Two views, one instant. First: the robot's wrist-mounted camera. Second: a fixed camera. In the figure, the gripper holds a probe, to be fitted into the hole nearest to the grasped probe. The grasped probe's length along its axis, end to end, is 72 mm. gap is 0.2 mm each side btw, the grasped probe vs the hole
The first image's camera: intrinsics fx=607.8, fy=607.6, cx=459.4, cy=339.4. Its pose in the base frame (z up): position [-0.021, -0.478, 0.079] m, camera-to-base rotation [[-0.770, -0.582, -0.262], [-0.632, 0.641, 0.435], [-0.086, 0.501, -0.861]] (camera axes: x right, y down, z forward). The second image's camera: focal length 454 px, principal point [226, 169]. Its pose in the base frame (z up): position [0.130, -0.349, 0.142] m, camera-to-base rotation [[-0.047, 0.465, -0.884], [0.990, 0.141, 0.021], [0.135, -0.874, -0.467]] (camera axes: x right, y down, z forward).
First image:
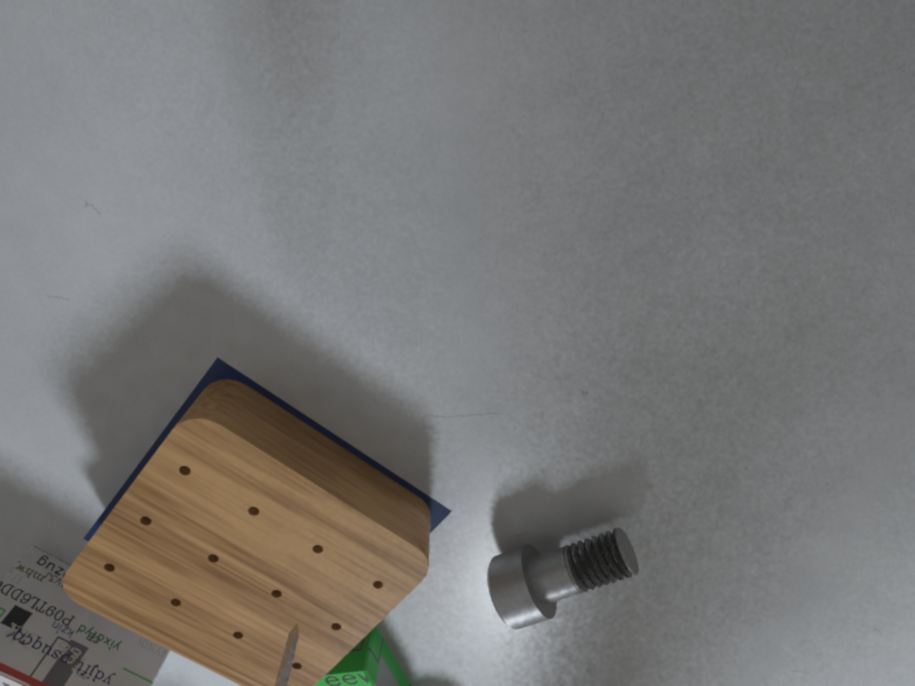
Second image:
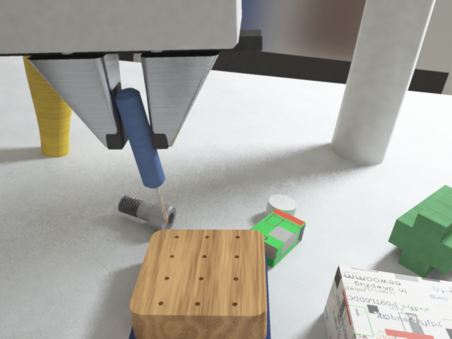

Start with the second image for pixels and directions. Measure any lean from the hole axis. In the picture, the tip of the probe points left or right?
right

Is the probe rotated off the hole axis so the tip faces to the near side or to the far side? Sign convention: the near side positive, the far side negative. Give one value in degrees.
-1

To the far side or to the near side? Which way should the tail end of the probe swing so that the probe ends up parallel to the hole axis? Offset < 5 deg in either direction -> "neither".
neither
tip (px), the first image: [296, 624]
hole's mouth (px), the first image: [317, 549]
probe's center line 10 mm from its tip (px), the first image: [286, 662]
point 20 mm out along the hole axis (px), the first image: [298, 619]
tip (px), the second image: [167, 223]
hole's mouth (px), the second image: [172, 256]
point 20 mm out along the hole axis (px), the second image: [168, 225]
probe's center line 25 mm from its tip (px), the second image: [154, 182]
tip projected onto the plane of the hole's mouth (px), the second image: [171, 256]
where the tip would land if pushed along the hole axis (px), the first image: [317, 547]
